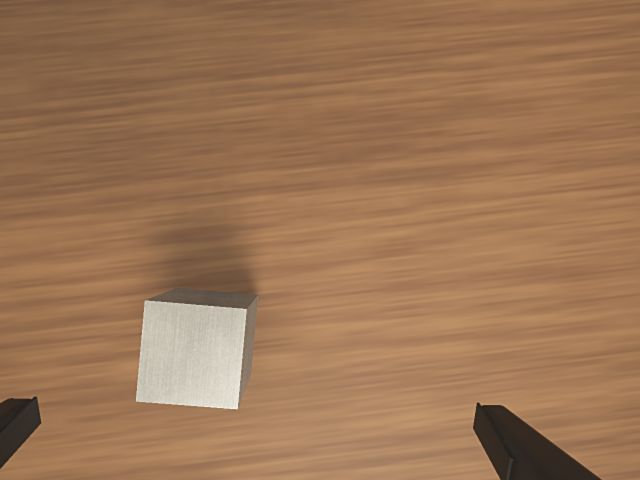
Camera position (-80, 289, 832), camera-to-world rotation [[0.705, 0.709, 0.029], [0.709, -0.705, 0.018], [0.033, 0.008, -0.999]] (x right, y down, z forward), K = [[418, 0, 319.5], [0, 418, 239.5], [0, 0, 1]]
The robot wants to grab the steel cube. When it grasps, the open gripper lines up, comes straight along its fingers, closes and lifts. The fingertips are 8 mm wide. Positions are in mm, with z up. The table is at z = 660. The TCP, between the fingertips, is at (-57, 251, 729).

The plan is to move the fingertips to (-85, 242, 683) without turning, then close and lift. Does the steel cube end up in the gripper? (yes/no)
yes

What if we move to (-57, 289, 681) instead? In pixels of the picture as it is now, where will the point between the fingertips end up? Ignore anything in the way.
(350, 281)

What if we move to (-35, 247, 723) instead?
(313, 472)

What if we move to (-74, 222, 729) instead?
(128, 446)
